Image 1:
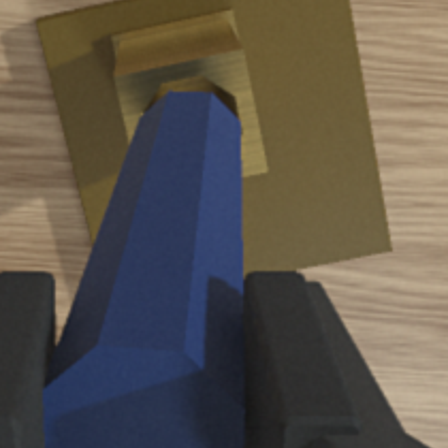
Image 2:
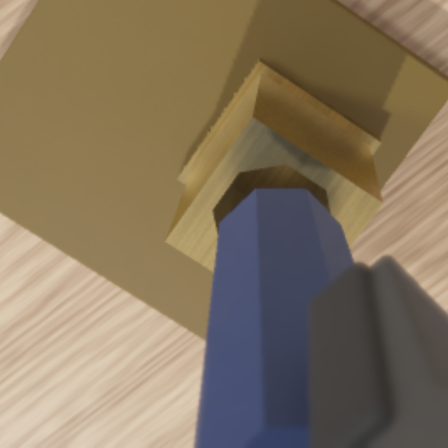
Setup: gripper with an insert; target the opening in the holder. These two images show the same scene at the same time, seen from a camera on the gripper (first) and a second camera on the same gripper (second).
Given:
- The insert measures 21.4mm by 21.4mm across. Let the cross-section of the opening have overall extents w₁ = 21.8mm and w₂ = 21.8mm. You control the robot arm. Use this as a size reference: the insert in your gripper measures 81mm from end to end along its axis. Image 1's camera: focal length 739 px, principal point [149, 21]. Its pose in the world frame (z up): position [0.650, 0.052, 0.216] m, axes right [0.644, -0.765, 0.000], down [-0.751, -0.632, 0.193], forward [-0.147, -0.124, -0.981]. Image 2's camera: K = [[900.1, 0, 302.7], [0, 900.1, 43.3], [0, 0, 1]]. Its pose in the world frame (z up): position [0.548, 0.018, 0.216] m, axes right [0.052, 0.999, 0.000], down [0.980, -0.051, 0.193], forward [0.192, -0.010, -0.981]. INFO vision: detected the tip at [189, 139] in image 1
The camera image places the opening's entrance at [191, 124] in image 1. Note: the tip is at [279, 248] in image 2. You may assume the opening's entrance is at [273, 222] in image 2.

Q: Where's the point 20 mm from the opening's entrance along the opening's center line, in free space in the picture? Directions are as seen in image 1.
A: [197, 157]
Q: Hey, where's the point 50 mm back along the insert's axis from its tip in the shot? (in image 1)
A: [168, 271]
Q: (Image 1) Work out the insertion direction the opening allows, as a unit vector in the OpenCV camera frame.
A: [0.00, -0.19, 0.98]
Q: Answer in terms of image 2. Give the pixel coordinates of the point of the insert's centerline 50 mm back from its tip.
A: [293, 378]
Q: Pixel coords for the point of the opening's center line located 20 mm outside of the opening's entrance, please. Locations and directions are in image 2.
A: [269, 268]
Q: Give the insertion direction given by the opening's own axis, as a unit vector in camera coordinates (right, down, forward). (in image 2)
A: [0.00, -0.19, 0.98]
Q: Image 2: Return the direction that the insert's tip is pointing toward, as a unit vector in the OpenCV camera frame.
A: [-0.06, -0.09, 0.99]
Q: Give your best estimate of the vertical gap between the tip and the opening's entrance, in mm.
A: 12 mm
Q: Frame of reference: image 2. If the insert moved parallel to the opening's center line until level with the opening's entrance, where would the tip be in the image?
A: [281, 221]
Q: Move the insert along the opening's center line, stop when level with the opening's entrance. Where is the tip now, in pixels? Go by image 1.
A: [186, 121]
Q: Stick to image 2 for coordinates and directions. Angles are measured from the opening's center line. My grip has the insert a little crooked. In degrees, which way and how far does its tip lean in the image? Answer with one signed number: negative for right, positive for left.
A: 3°
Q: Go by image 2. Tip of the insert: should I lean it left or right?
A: Right.
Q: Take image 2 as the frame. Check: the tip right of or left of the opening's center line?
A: right
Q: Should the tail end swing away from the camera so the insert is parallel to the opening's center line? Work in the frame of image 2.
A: yes
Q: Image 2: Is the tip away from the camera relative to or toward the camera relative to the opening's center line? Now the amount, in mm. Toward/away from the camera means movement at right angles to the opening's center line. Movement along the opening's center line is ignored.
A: 0 mm
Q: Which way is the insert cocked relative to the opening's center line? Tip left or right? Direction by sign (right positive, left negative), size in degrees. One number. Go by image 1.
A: 7
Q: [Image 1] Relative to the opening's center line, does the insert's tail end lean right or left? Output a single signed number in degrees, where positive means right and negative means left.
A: -7
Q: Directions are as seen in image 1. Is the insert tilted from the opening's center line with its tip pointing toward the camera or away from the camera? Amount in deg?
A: toward, 1°
